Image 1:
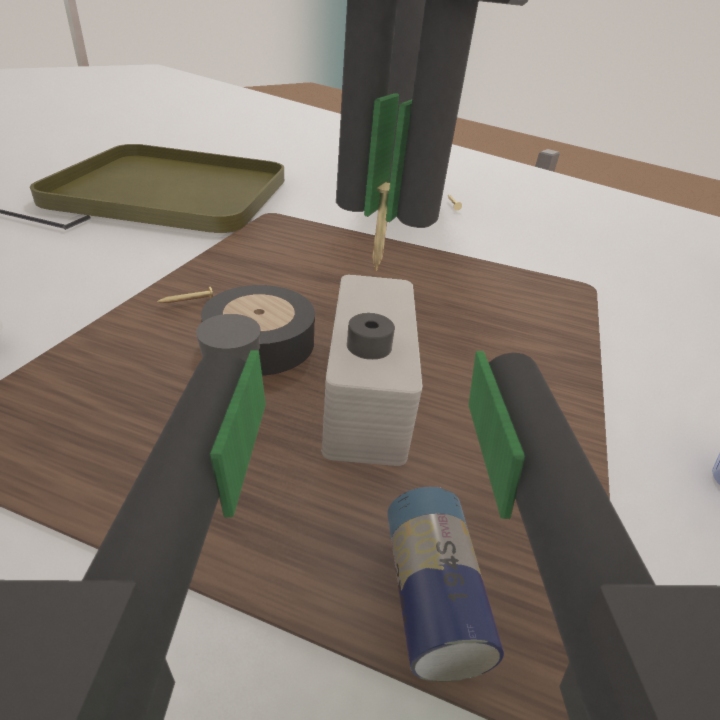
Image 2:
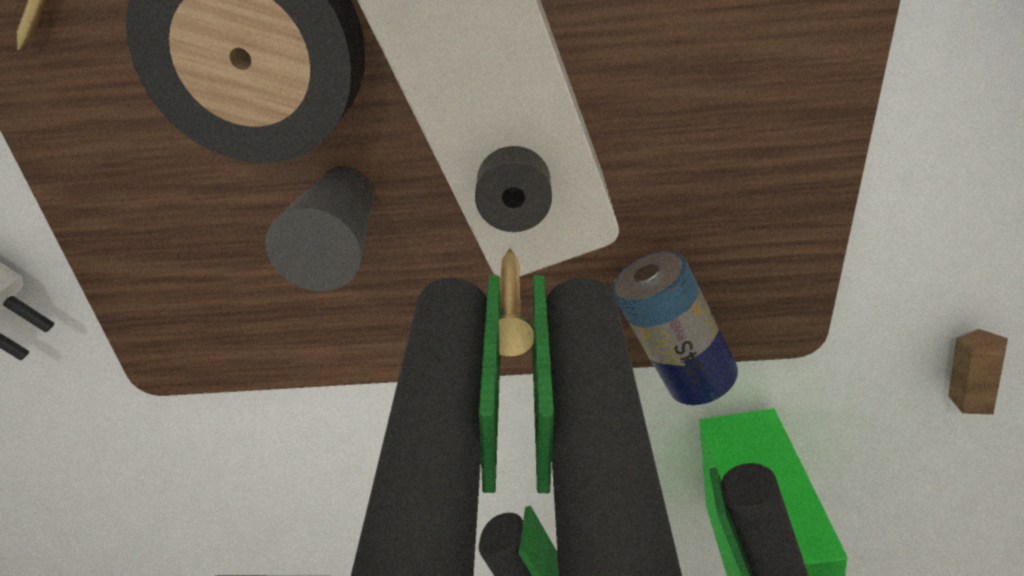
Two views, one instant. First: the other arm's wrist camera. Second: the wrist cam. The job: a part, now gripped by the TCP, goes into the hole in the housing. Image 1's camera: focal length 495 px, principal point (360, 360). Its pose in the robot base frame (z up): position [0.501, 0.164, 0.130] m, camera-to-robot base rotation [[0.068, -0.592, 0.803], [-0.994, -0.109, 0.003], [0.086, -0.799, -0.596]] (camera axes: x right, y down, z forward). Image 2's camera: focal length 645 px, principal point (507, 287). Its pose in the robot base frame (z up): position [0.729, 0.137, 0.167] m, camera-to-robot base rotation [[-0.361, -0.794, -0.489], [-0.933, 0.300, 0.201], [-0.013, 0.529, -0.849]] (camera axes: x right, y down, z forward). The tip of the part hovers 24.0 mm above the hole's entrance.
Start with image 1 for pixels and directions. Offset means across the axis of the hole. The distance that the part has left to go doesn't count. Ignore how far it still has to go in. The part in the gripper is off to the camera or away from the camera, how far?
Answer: To the camera, 0.7 mm.
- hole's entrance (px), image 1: (371, 324)
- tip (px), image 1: (375, 270)
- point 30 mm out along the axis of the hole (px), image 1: (380, 255)
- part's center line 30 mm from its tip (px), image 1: (386, 190)
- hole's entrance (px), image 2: (513, 198)
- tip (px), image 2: (509, 249)
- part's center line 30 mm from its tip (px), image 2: (510, 333)
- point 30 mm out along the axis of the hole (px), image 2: (512, 259)
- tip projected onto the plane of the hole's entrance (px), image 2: (510, 202)
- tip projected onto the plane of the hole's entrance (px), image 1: (369, 325)
